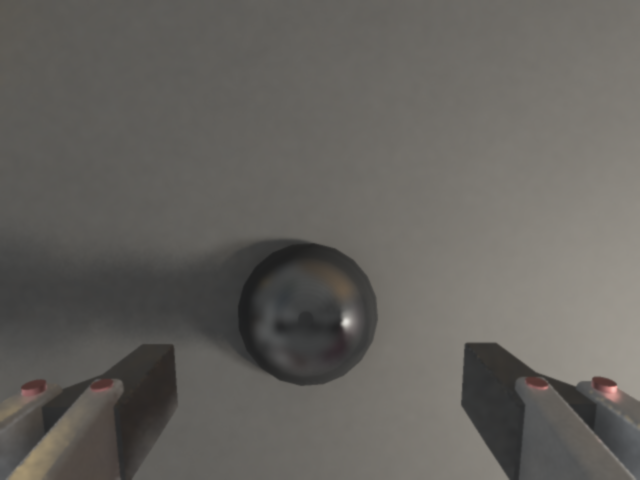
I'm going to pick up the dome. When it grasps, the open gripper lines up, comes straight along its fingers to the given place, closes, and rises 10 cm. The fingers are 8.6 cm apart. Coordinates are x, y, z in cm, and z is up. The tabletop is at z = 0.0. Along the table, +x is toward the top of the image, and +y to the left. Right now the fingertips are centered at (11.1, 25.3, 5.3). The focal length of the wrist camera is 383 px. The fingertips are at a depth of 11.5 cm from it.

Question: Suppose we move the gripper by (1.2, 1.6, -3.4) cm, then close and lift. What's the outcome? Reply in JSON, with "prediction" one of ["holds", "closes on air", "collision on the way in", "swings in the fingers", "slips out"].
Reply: {"prediction": "slips out"}
